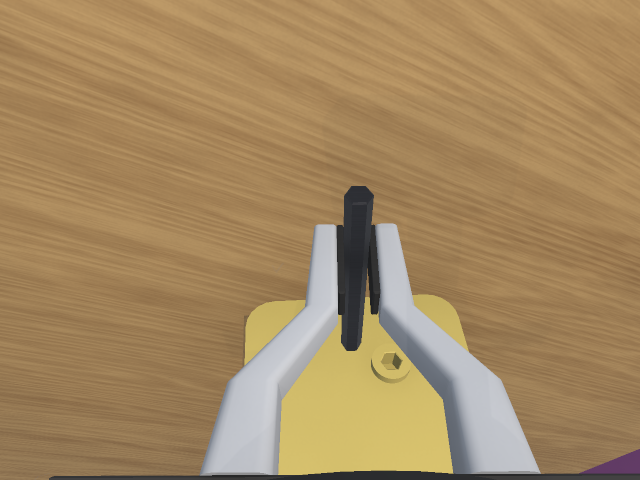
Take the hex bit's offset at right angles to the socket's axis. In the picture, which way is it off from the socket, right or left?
left
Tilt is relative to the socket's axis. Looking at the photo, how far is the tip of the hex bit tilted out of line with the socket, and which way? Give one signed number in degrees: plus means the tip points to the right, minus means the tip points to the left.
2°
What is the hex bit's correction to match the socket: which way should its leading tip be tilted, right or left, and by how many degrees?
Left, 2 degrees
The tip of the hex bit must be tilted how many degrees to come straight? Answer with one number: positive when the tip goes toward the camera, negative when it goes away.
+3°
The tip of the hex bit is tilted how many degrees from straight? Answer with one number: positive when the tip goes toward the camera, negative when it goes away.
-3°
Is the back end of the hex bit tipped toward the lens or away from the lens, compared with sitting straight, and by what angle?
Toward the lens, 3°
